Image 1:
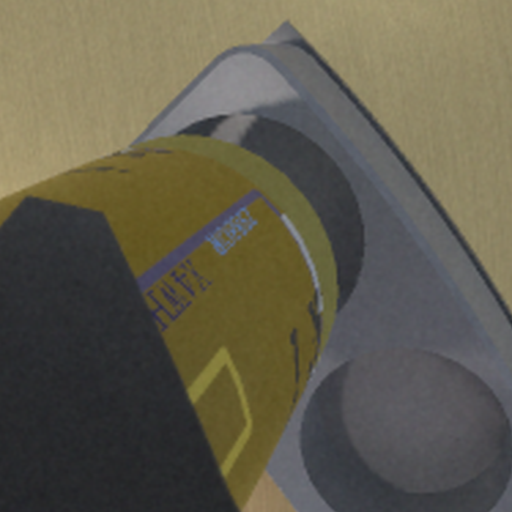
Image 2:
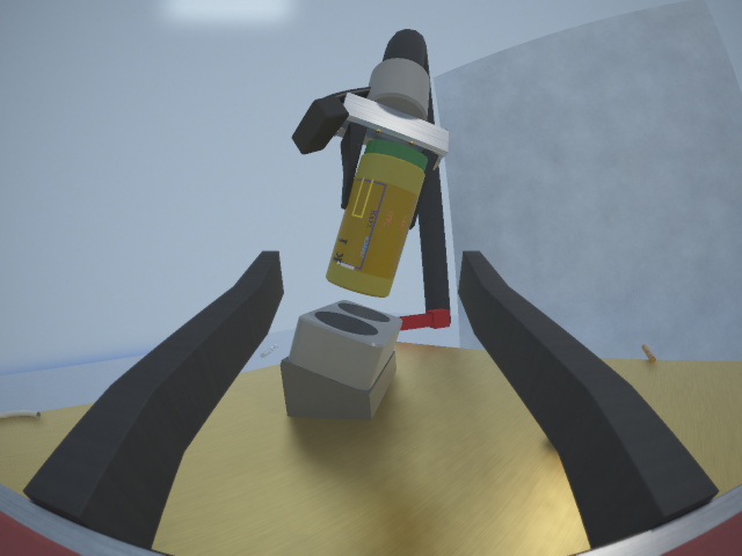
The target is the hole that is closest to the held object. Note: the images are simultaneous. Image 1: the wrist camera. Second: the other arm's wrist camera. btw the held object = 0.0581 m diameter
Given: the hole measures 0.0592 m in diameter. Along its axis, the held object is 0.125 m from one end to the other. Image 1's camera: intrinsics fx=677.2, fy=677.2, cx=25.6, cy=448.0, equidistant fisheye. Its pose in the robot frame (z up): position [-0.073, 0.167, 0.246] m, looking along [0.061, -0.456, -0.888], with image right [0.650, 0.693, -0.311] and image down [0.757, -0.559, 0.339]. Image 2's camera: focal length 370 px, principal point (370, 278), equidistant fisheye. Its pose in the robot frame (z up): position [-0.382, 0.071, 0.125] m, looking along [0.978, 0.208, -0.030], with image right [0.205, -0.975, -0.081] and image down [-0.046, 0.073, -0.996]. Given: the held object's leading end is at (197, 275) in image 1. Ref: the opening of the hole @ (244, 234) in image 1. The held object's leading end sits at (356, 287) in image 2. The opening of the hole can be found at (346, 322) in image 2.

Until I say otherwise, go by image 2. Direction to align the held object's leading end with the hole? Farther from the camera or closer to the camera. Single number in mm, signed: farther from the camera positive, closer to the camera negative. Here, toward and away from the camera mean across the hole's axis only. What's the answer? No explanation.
0.3
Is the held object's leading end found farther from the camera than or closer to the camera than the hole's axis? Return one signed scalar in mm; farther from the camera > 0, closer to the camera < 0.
-0.3
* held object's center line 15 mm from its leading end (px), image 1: (169, 301)
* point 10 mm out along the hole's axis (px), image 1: (232, 245)
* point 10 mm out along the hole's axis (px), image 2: (349, 312)
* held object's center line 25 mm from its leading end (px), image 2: (364, 260)
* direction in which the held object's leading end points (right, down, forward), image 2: [-0.29, 0.95, 0.10]
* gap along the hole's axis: 33.0 mm
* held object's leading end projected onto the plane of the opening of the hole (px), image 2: (346, 322)
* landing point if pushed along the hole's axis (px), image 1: (243, 233)
